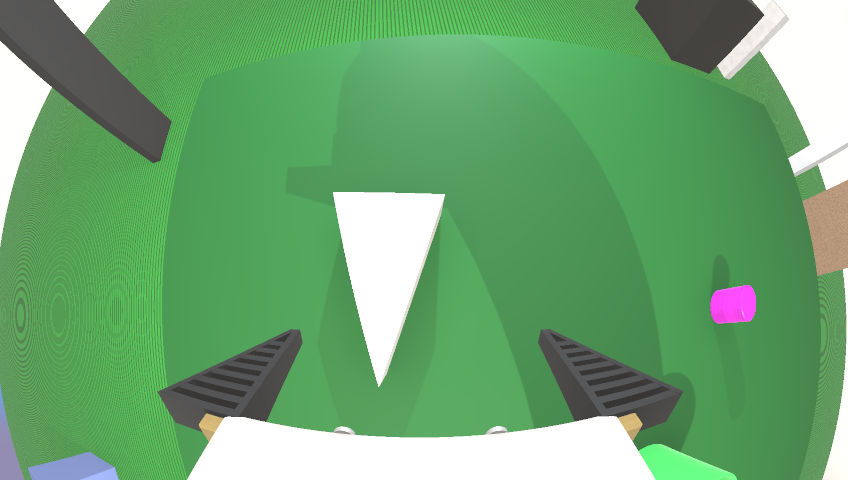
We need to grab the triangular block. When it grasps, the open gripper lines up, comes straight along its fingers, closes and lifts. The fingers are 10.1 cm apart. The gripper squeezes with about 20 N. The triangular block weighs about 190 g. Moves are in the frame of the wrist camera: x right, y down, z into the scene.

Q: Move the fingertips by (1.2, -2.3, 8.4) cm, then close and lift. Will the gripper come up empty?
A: Yes.
